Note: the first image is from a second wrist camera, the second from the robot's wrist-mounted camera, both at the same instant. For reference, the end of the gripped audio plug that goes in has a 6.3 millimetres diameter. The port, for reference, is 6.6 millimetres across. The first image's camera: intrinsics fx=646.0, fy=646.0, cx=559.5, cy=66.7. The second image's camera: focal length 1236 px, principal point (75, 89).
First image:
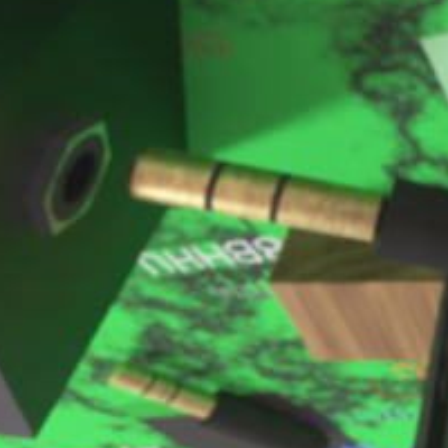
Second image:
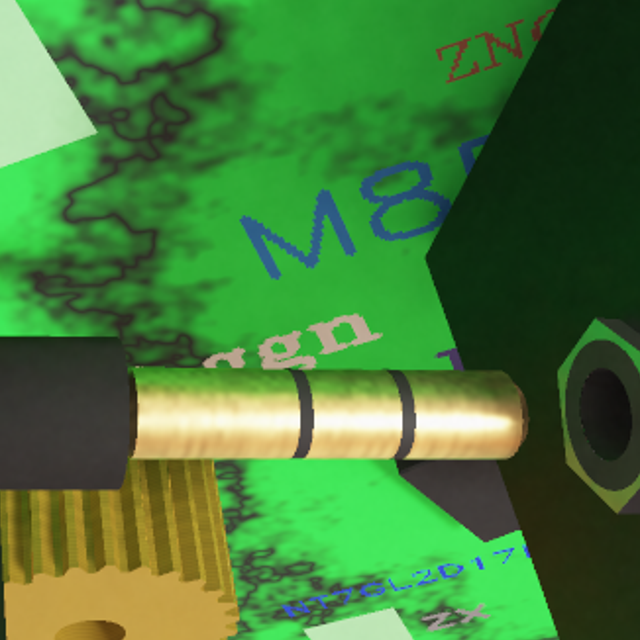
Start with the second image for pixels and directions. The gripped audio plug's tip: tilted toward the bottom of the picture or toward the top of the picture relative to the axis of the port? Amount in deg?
Up, 1°
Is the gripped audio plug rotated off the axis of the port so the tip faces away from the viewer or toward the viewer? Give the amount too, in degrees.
Toward, 1°
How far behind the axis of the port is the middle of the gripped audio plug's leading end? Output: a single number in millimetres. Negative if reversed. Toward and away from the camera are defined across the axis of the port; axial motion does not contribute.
2.3
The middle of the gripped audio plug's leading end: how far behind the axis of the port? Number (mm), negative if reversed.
2.3
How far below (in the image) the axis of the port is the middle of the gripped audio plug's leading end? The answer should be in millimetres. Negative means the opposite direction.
0.2
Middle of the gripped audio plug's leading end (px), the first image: (136, 170)
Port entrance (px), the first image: (79, 176)
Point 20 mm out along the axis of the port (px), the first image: (253, 211)
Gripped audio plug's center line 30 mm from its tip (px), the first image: (385, 217)
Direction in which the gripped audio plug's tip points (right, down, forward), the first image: [-0.96, -0.23, -0.18]
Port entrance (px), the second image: (605, 413)
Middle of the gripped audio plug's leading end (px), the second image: (513, 414)
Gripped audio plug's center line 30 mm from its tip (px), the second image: (116, 412)
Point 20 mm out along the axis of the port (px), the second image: (346, 408)
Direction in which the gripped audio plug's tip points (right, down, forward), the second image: [0.99, 0.04, 0.13]
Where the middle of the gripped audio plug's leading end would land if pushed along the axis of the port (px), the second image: (588, 415)
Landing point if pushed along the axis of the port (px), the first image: (82, 159)
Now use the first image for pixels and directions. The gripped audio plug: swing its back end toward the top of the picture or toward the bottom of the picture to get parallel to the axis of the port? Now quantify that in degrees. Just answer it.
Down, 1°
